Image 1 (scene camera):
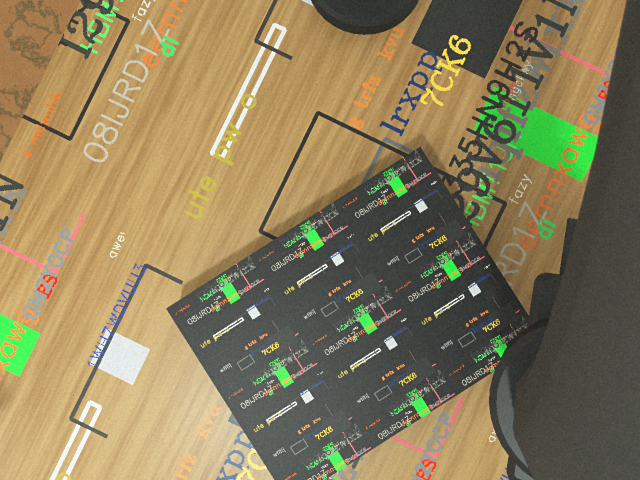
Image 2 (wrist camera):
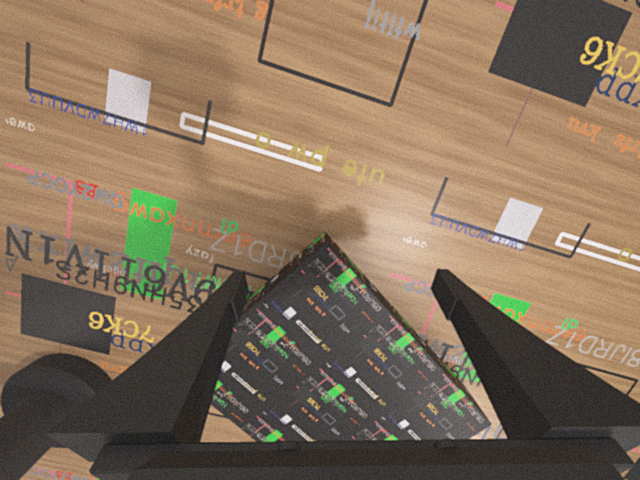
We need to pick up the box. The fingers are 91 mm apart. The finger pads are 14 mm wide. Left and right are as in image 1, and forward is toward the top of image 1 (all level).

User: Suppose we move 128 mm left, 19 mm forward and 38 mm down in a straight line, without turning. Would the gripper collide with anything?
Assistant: No
